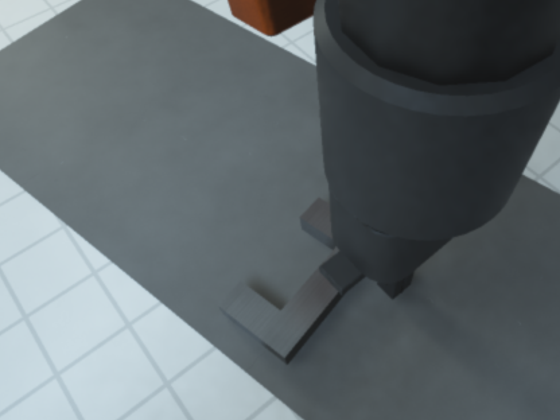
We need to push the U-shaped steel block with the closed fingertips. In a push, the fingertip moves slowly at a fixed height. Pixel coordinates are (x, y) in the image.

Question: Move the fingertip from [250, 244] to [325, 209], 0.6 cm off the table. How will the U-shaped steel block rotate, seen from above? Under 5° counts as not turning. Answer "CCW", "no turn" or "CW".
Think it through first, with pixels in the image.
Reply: In the image, it goes mostly right.
The center of mass is at [311, 280].
The push's line passes above the center of mass.
Pushing right, above the center of mass, turns it clockwise.
Answer: CW
